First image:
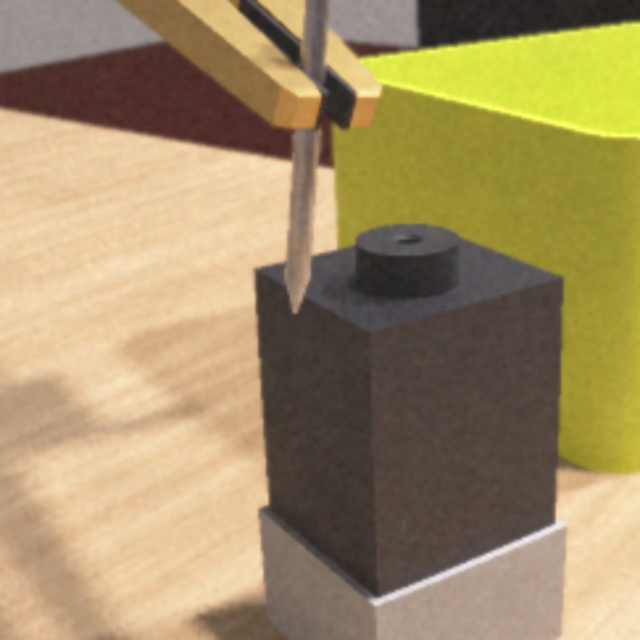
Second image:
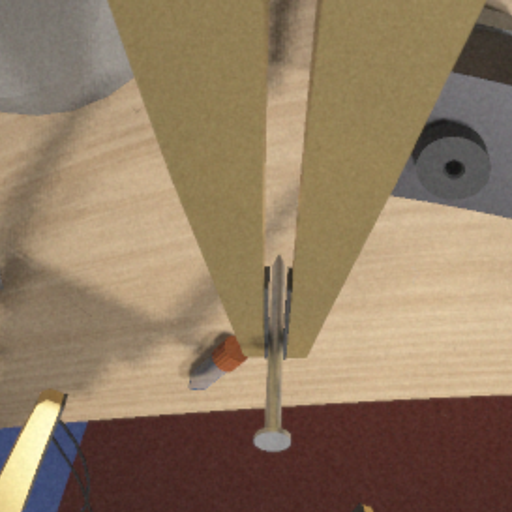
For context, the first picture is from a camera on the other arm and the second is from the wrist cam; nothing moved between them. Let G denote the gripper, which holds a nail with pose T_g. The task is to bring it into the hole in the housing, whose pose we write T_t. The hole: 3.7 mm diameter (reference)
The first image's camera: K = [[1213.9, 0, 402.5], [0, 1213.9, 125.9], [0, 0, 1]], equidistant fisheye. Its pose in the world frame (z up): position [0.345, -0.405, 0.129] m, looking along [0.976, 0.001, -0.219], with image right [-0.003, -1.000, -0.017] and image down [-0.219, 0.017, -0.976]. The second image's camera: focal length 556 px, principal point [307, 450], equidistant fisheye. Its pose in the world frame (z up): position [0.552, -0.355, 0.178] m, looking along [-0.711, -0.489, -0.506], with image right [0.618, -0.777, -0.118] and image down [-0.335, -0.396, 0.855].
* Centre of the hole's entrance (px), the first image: [407, 239]
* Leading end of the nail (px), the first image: [294, 313]
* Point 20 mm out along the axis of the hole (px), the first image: [405, 107]
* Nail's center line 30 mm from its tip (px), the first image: [313, 54]
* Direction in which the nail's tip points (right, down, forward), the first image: [-0.08, 0.99, 0.15]
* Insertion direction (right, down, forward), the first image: [0.02, 0.98, 0.22]
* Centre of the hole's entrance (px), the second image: [453, 169]
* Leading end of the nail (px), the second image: [279, 254]
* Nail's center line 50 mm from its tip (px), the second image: [272, 440]
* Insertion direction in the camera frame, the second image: [0.12, -0.85, 0.51]
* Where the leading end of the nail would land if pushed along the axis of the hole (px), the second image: [282, 242]
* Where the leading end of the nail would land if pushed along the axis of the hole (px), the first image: [296, 349]
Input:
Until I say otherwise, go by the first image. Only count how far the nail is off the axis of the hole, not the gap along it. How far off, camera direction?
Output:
41.0 mm too close to the camera.
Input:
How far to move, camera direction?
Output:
41.0 mm away from the camera.
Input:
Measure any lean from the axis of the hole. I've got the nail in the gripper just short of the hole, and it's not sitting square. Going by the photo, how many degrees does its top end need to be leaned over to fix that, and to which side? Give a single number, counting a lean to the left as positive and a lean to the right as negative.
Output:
6°
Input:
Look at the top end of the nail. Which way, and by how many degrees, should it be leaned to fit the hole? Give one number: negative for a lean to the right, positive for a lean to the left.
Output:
+6°
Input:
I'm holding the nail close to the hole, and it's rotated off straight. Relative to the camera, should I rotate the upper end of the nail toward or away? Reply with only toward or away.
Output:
toward
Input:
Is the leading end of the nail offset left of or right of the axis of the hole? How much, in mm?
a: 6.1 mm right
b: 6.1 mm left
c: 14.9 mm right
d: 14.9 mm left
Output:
d
